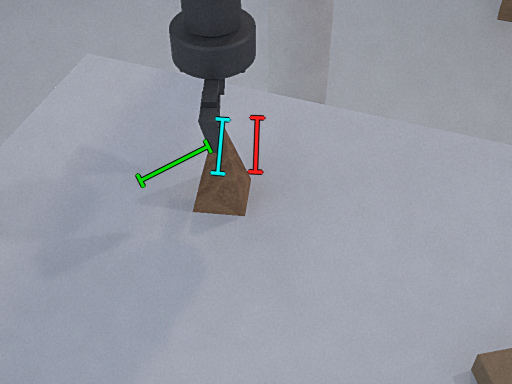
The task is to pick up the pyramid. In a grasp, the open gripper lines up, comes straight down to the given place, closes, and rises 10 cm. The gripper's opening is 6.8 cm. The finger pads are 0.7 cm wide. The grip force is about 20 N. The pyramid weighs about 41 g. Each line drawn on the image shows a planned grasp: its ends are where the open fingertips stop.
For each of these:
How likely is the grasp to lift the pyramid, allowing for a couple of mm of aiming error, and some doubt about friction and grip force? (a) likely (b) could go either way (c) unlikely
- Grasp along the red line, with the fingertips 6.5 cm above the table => c
